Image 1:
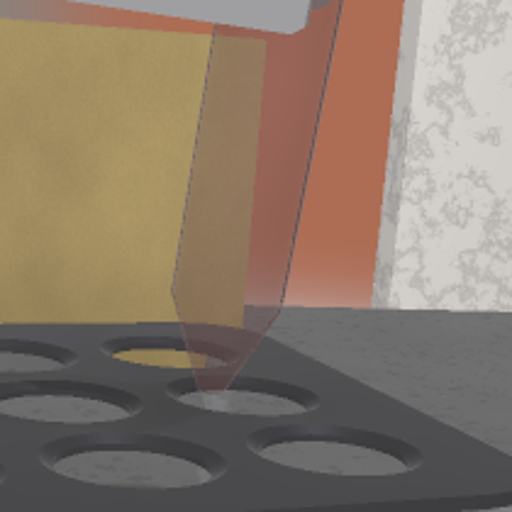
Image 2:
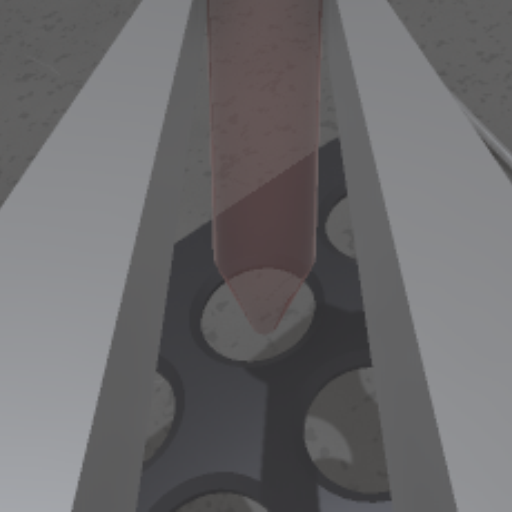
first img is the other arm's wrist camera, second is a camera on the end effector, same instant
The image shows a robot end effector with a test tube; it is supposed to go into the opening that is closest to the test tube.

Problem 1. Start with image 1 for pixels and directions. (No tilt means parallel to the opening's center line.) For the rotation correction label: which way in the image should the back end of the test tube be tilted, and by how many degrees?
Left, 5.2°
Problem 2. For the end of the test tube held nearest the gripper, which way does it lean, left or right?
right
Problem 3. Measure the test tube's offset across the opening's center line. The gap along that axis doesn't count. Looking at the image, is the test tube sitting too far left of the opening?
Yes
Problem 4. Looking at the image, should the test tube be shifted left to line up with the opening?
No
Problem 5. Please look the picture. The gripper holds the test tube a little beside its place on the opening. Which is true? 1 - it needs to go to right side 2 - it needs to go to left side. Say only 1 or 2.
1
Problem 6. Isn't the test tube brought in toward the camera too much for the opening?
Yes
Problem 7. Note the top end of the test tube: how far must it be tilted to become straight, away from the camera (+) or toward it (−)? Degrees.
11.5°
